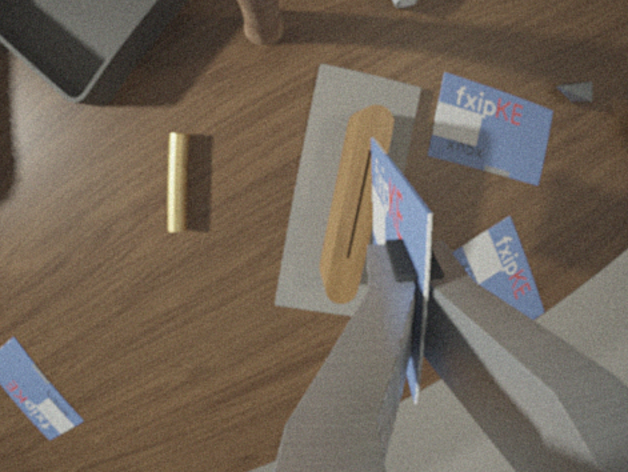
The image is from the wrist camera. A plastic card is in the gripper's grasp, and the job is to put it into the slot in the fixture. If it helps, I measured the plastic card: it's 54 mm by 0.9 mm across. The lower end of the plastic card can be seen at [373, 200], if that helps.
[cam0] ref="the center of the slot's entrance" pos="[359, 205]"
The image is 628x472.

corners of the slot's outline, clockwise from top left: [368, 150], [372, 151], [349, 257], [346, 256]
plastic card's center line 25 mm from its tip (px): [383, 223]
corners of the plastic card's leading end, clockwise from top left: [371, 140], [373, 140], [375, 255], [373, 255]
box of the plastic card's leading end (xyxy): [371, 140, 375, 255]
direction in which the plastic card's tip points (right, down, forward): [-0.04, -0.39, 0.92]
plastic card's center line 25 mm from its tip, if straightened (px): [388, 210]
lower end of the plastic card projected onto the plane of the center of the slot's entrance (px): [361, 192]
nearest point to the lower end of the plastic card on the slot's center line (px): [371, 215]
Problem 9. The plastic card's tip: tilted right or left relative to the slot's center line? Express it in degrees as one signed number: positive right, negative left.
4
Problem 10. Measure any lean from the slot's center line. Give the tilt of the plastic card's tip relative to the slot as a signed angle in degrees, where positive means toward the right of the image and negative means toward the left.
+4°
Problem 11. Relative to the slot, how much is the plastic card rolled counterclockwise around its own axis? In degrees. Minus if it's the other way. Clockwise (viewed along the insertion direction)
15
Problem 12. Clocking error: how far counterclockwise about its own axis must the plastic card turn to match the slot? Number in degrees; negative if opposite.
-15
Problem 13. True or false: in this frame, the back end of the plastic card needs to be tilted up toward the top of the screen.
True
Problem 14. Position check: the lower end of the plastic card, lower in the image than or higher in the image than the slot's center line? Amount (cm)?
0.60 cm higher
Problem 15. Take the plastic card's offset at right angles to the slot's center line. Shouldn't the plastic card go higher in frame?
No
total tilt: 12 deg
